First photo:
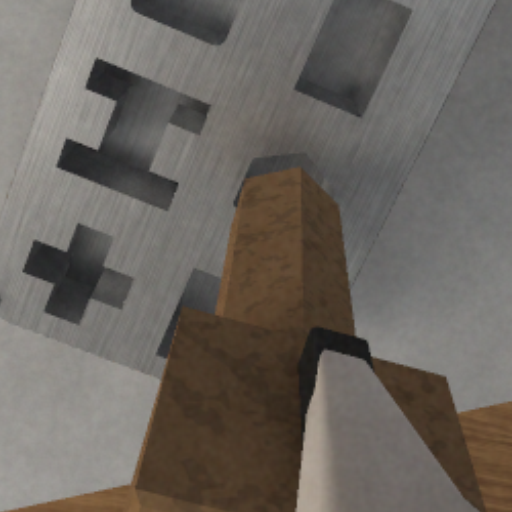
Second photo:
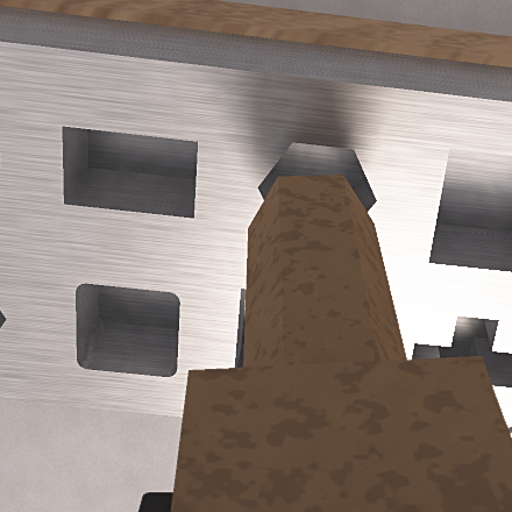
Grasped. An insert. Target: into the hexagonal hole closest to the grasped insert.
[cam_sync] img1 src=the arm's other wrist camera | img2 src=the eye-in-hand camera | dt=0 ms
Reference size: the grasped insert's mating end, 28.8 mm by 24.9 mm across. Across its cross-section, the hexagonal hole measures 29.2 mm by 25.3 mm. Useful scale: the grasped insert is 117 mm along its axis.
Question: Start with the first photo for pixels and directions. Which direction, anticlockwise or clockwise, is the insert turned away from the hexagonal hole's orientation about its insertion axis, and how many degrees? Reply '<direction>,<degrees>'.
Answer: anticlockwise,7.0

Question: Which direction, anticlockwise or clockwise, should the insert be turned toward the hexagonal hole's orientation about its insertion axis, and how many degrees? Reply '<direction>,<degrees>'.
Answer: clockwise,7.0

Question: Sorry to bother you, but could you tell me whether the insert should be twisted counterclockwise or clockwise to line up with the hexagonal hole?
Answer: Clockwise

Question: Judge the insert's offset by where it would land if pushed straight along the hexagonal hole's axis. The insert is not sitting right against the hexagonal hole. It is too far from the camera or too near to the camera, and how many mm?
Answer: Too near to the camera, by 1.0 mm.

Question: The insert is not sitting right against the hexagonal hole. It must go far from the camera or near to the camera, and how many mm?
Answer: Far from the camera, by 1.0 mm.

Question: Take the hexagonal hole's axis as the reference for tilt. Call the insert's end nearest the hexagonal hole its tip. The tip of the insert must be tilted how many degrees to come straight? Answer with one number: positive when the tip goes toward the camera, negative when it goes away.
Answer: -4.2°

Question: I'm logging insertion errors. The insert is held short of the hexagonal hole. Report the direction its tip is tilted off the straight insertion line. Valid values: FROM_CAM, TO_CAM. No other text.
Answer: TO_CAM

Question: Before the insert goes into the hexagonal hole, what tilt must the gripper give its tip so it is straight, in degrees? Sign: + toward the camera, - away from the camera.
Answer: -4.2°

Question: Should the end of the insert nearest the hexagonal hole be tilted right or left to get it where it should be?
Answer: left

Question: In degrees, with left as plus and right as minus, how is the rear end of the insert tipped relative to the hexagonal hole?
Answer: +2.0°

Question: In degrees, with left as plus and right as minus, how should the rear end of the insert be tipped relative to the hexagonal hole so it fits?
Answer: -2.0°
